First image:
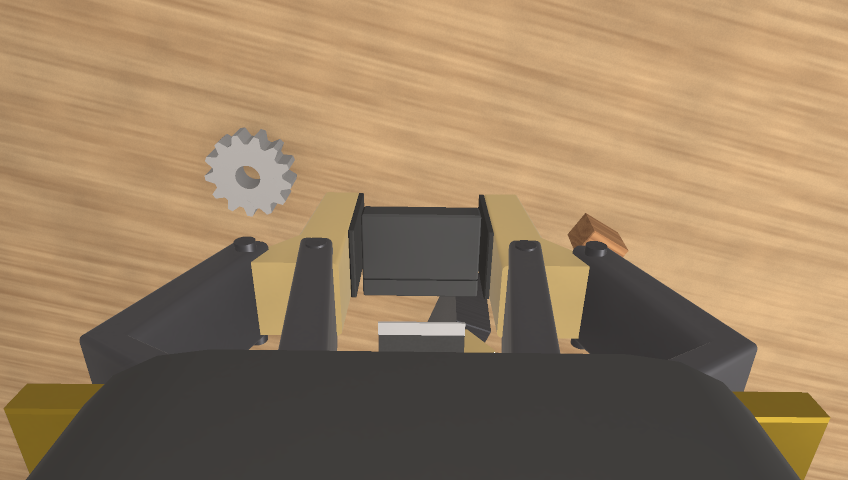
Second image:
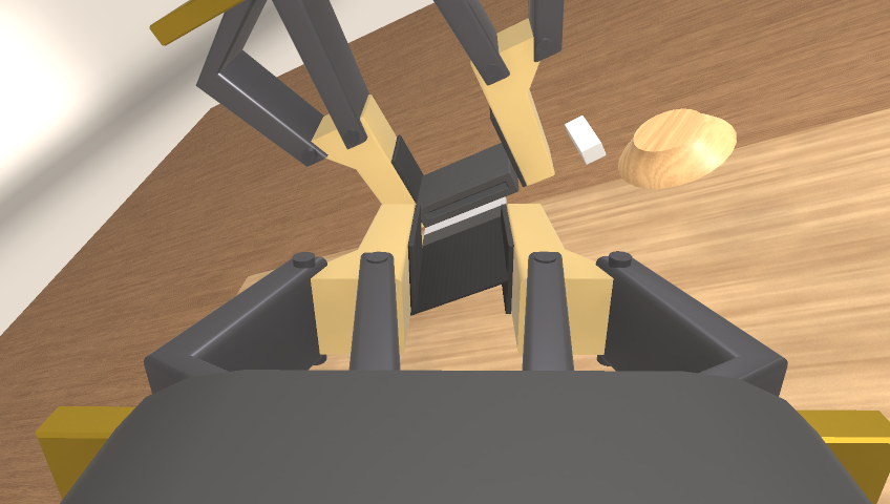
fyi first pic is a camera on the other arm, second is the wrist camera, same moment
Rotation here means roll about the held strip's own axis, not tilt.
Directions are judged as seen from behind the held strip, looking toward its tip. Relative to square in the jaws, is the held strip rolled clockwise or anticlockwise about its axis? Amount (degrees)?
Anticlockwise, 25 degrees
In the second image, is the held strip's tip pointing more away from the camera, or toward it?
Away
